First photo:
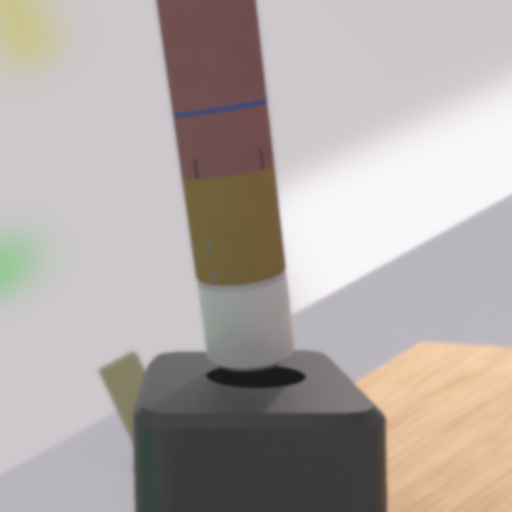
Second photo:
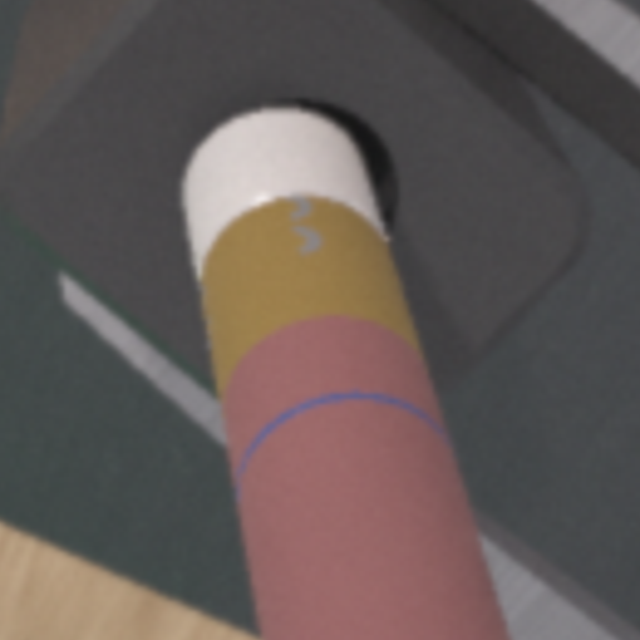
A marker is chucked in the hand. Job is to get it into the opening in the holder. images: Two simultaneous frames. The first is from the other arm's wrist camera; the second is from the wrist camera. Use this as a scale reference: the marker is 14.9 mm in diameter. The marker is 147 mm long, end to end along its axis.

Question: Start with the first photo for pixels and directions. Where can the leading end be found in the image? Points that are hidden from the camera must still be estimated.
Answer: (251,354)
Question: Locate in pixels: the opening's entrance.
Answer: (255,375)
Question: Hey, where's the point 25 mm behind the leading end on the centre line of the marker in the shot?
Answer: (232,210)
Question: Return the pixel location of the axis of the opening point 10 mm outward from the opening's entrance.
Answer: (254,314)
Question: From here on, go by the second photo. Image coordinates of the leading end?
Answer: (273,184)
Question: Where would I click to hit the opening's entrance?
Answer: (300,193)
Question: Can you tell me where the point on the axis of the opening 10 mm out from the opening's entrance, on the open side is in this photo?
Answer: (308,231)
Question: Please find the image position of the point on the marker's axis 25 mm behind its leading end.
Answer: (314,352)
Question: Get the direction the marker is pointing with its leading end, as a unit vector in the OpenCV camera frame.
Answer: [-0.06, -0.46, 0.89]
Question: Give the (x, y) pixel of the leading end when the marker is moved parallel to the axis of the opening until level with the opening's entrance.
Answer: (271,174)
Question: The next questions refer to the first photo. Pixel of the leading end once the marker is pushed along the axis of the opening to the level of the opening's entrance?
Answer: (251,371)
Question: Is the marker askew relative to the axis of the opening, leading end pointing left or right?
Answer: Right
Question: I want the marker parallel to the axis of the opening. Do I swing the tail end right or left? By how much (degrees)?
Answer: 6° right
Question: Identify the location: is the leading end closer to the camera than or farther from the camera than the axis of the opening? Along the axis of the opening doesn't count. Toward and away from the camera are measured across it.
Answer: Farther
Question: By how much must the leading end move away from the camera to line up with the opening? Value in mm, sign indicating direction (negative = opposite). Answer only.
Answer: -2.9
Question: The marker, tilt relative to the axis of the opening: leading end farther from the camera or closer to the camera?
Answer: Farther
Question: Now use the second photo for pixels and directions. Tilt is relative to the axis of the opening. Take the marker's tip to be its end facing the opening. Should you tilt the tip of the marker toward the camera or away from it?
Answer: away
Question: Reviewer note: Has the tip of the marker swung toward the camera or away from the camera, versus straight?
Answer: The tip has swung 13° toward the camera.
